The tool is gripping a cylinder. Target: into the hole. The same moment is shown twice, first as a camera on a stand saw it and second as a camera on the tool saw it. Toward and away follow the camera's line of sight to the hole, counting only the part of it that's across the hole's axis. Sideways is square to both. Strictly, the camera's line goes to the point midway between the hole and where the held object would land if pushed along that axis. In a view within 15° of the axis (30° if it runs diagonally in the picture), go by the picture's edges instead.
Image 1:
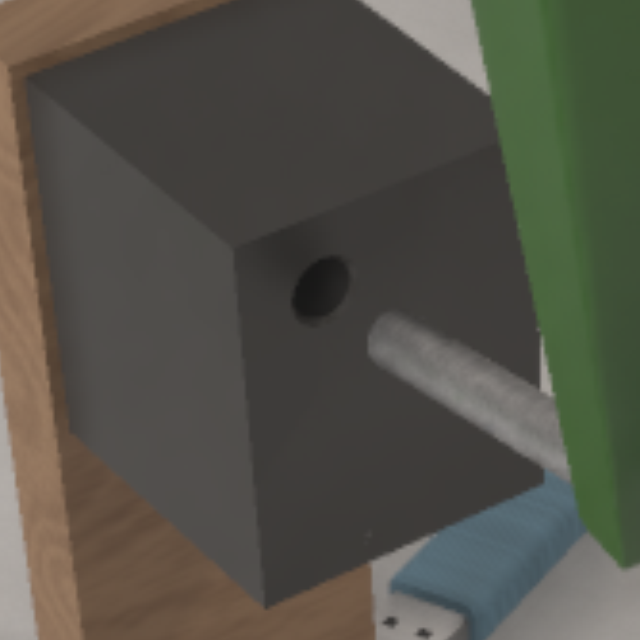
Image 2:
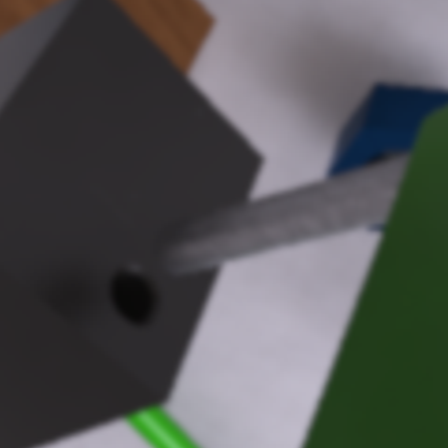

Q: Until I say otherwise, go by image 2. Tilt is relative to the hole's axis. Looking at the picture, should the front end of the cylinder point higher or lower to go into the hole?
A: lower
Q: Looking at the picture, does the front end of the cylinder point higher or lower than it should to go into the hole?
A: higher
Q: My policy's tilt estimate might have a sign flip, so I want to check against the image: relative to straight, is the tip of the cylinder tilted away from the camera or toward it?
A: The tip is tilted away from the camera.
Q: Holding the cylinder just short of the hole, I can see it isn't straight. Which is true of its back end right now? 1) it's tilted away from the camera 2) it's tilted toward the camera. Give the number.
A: 2
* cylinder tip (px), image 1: (393, 338)
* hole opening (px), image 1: (325, 291)
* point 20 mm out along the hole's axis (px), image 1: (434, 380)
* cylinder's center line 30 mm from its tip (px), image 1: (554, 436)
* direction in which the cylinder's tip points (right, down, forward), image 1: [-0.59, -0.42, 0.69]
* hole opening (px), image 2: (135, 294)
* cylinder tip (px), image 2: (175, 248)
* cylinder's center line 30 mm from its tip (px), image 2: (355, 200)
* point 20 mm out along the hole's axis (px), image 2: (251, 245)
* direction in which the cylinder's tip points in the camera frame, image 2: [-0.81, 0.22, 0.55]
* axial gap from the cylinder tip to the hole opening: 9 mm
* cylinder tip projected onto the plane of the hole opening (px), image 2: (127, 269)
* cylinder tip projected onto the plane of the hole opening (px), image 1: (346, 300)
